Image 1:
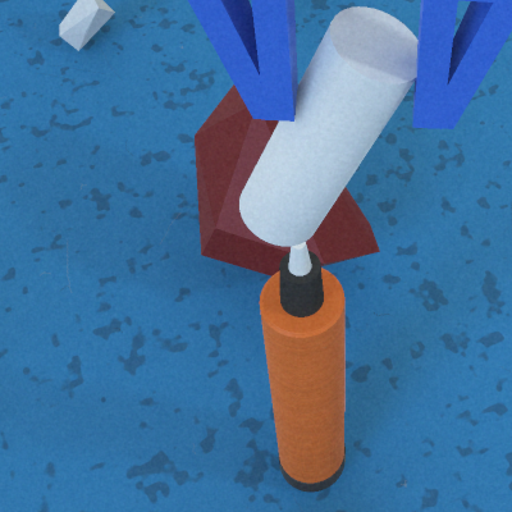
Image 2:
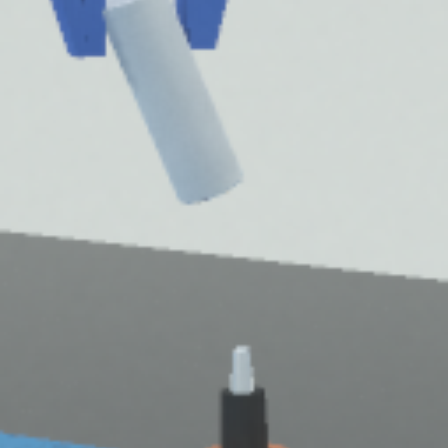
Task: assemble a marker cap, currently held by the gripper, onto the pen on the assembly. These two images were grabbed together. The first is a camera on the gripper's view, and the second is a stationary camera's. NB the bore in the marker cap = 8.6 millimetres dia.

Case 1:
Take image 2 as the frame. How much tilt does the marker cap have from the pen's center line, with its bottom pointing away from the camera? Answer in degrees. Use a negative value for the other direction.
8
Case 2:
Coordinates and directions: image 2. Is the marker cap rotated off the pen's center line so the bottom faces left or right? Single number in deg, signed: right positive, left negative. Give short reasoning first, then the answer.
Bottom at (211, 188)
30 mm back along its center line: (140, 21)
If it were straight, that would be at (205, 4)
The difference has a component of 65.0 px left
At about 6.32 px/mm, that's 65.0 / 6.32 = 10.3 mm
Its tail end leans asin(10.3 / 30) = 20° that way, so its bottom points right
So: 20
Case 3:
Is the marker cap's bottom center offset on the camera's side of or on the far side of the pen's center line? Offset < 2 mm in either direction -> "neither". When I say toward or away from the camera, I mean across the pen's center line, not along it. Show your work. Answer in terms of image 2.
Image 2: bottom at (211, 188), pen at (241, 349)
Image 1: bottom at (278, 211), pen at (298, 243)
Let g be the gap along the axis, d the offset away from image 2's camera, and s the offset to the right in image 2
s ≈ -3.8 mm
In image 2 it looks 26.2 mm out along the axis: 0.98 g + 0.2 d = 26.2
In image 1 it looks 4.5 mm out along the axis: 0.57 g - 0.71 d + 0.41 s = 4.5
Solving: g = 24.5 mm, d = 11.1 mm
So: Far side
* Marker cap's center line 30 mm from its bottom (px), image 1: (362, 71)
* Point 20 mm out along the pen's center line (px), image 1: (293, 166)
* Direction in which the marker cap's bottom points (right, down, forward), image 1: [-0.42, 0.59, 0.69]
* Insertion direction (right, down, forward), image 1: [-0.05, 0.66, 0.75]
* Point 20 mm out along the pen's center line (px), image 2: (237, 226)
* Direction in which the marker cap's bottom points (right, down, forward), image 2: [0.32, 0.87, 0.37]
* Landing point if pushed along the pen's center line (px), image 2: (217, 336)
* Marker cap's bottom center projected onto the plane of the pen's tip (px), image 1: (287, 305)
